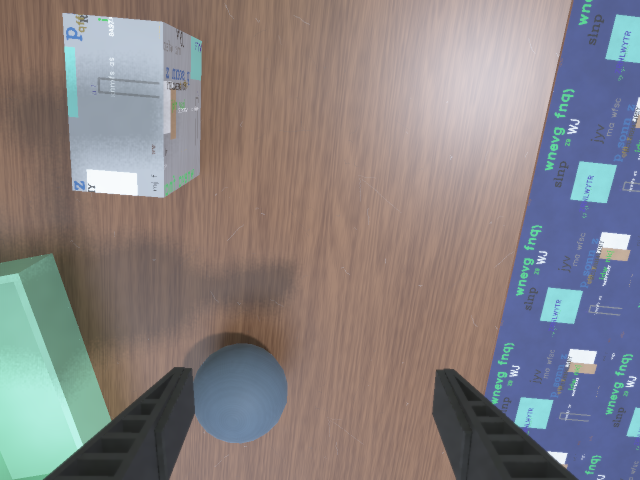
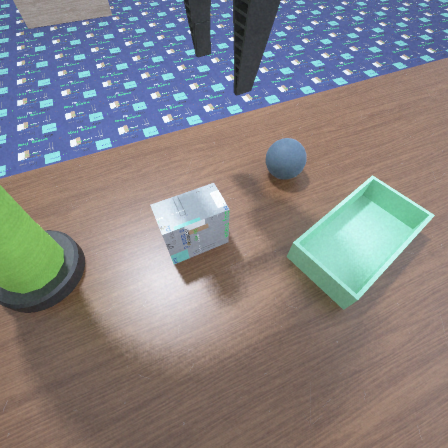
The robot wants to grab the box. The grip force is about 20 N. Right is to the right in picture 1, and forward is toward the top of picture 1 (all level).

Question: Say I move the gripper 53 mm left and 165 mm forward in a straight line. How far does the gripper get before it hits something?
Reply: All the way
